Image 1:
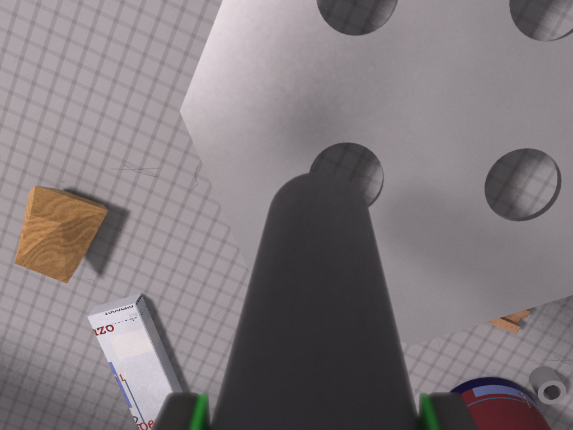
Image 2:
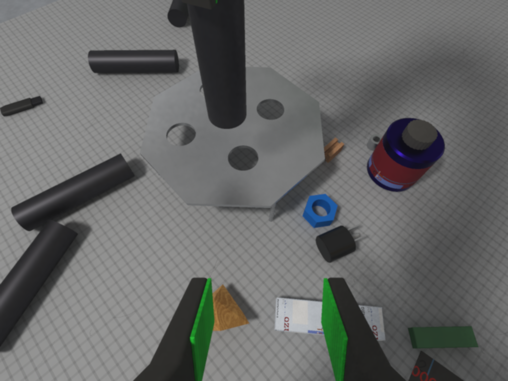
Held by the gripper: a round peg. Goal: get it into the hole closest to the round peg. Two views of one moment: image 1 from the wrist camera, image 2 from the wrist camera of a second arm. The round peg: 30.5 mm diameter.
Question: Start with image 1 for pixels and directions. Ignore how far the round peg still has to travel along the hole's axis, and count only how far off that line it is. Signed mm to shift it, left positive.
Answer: -13.0 mm
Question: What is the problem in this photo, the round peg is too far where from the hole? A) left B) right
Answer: A
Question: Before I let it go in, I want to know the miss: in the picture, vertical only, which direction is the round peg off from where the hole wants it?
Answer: Up
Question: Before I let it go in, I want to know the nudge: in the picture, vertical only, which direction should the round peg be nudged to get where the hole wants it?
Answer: Down
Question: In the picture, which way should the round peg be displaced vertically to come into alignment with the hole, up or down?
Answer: Down
